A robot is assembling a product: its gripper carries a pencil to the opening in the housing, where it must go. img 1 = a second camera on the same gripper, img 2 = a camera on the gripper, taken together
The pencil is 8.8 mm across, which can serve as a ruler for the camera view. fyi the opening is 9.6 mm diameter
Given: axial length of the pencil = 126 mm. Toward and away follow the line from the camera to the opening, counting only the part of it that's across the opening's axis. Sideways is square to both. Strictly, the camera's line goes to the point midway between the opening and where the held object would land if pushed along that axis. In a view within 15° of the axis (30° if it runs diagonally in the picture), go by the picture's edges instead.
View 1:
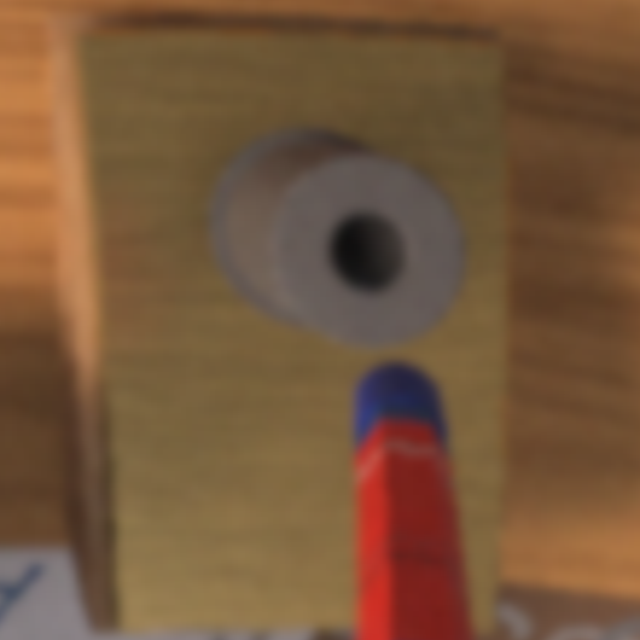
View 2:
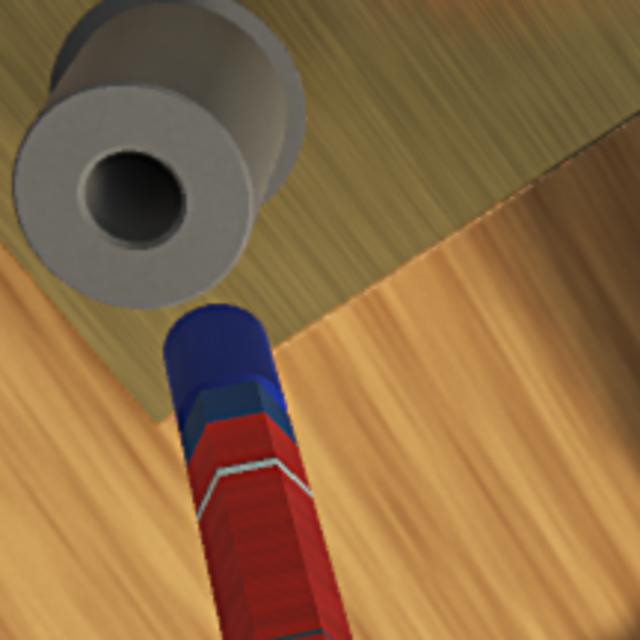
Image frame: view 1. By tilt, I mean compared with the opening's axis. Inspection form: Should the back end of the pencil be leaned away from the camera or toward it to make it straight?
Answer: The back end should be leaned 9° away from the camera.
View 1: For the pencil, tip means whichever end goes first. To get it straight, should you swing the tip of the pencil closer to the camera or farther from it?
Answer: closer
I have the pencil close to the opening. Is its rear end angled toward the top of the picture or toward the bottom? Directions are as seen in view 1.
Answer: Bottom
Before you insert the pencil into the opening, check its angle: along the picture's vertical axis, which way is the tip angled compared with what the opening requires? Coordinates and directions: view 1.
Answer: Up
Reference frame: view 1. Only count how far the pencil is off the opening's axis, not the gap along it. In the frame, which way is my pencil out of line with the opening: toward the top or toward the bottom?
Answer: bottom
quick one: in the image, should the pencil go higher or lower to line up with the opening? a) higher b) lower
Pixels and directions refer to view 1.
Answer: a
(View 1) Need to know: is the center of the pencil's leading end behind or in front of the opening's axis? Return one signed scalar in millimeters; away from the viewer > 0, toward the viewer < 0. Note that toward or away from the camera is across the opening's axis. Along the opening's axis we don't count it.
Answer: -1.1
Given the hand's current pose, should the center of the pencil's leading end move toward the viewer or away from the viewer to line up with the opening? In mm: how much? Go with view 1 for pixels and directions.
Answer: 1.1 mm away
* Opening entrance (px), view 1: (371, 251)
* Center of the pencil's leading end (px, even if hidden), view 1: (398, 399)
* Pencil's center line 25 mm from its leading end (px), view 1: (406, 492)
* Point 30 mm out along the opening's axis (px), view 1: (452, 287)
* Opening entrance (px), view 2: (132, 199)
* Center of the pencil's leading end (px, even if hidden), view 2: (214, 343)
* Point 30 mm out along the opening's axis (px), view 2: (68, 325)
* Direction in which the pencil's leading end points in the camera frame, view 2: [-0.24, -0.55, 0.80]
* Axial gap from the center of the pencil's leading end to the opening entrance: 34.4 mm
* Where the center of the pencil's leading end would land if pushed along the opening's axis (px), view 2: (267, 194)
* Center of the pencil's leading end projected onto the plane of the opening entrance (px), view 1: (314, 342)
